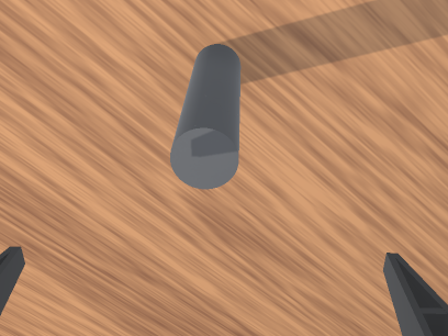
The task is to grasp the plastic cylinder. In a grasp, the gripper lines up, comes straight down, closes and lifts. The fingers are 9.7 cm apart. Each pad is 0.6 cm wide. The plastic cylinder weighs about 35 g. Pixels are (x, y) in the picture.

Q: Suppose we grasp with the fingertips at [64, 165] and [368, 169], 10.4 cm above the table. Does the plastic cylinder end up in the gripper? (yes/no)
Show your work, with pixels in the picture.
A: Way in: clear.
Between the pads: nothing. They close 0.6 cm short of it.
Answer: no
